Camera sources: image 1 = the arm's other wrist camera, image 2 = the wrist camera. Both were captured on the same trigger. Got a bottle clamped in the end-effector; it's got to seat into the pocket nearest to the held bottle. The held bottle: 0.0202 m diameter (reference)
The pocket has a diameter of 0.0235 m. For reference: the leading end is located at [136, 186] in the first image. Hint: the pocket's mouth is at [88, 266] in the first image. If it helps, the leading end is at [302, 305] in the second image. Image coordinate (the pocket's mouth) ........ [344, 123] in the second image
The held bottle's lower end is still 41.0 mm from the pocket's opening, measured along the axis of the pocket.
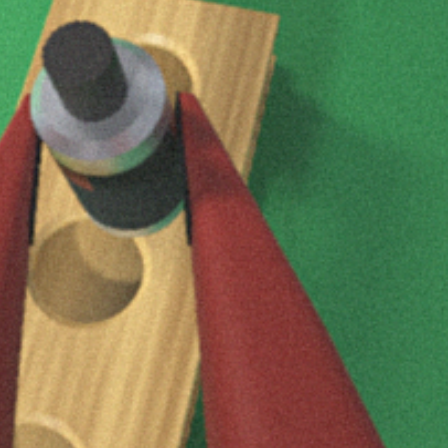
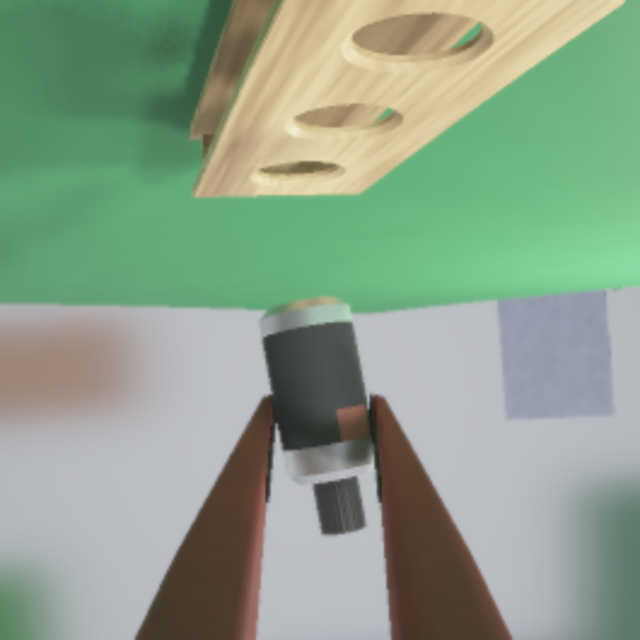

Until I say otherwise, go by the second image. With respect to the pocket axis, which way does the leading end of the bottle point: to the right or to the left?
left

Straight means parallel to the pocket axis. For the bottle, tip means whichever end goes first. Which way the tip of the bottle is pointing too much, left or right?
It points too much to the left.

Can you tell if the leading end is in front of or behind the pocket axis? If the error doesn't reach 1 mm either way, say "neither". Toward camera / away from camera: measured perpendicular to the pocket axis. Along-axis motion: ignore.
neither

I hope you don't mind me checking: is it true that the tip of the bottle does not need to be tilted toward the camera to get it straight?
No

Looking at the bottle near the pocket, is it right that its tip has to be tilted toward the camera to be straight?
Yes
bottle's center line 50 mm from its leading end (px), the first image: [77, 53]
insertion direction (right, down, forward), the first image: [0.08, 0.47, 0.88]
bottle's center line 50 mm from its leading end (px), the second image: [343, 527]
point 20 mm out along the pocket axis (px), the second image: [351, 208]
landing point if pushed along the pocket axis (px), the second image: [289, 127]
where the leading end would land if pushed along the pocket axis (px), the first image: [147, 265]
